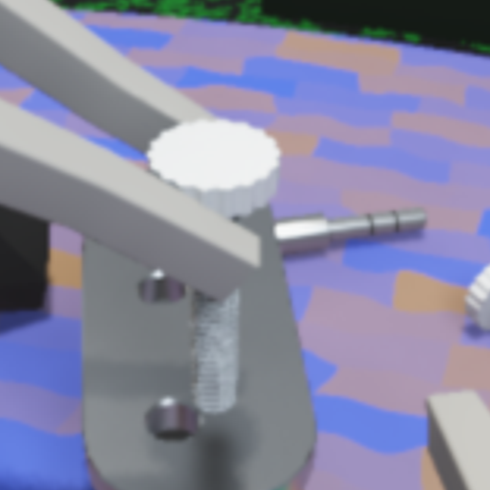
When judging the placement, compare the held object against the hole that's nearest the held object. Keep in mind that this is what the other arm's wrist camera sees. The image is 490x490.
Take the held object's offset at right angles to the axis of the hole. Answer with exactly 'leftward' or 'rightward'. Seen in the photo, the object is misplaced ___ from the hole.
rightward

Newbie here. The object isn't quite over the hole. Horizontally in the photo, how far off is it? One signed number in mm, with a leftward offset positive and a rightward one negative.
-8 mm

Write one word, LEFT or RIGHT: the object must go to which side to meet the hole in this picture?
LEFT
